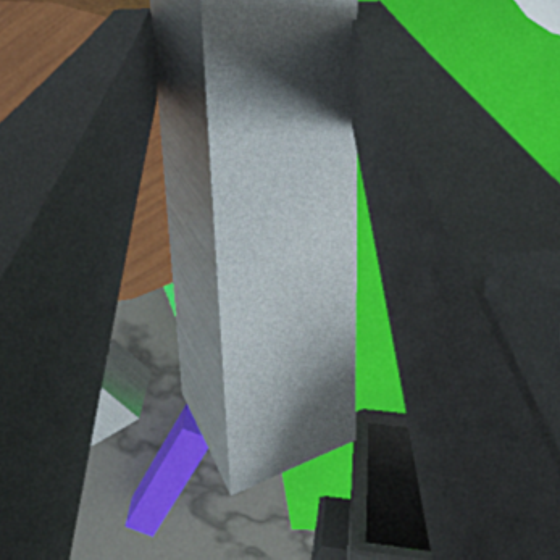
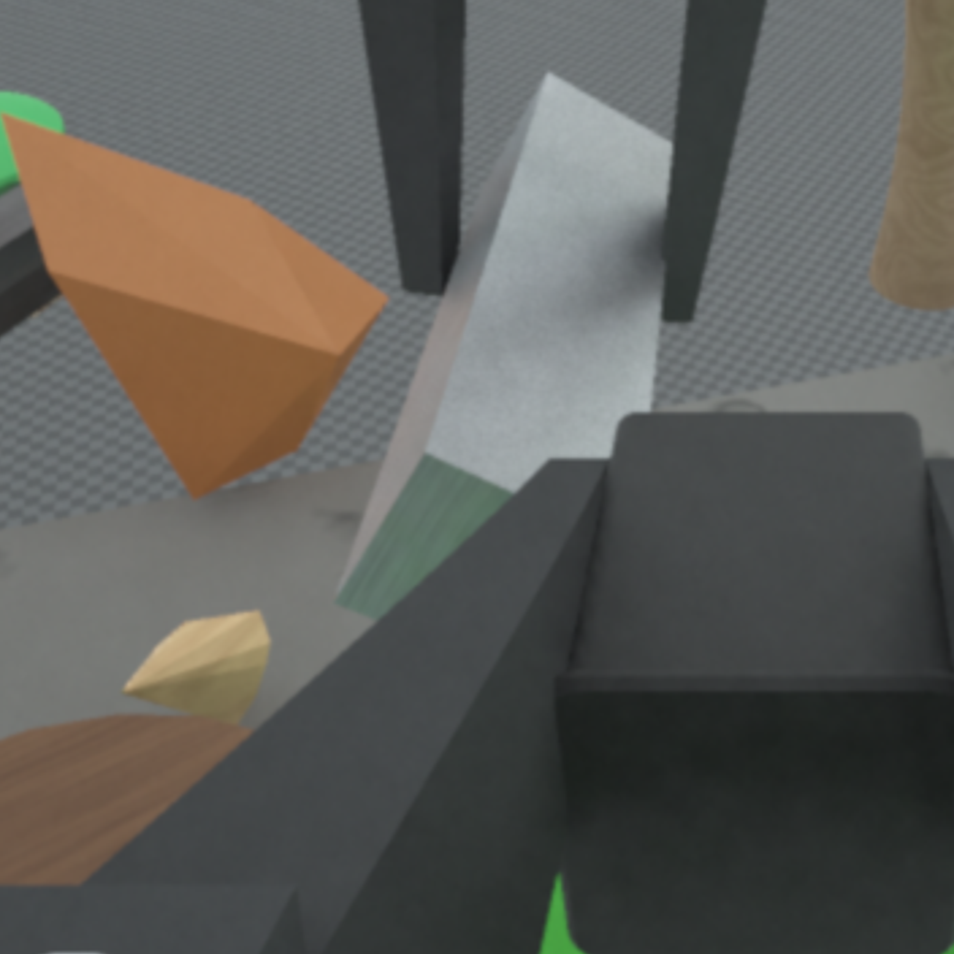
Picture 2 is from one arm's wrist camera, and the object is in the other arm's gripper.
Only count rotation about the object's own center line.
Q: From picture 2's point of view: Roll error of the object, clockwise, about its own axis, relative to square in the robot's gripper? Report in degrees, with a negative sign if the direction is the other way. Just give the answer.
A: 25
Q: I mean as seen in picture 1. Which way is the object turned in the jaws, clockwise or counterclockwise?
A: counterclockwise
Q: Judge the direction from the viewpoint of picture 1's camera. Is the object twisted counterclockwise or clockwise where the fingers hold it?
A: counterclockwise
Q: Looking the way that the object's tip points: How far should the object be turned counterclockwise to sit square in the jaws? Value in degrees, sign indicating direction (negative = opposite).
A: -25
